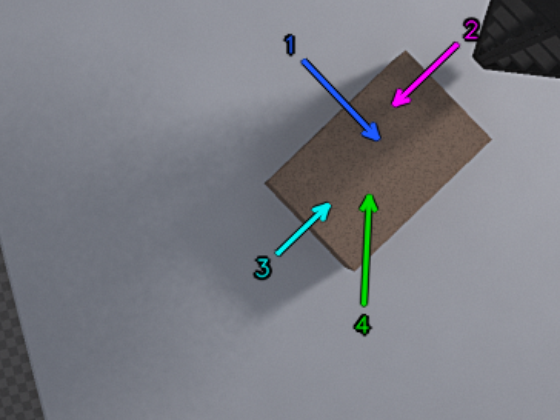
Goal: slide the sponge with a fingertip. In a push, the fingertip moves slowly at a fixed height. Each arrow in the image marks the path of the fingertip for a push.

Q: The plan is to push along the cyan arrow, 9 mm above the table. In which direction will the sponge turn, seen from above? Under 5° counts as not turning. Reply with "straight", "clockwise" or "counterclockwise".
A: straight
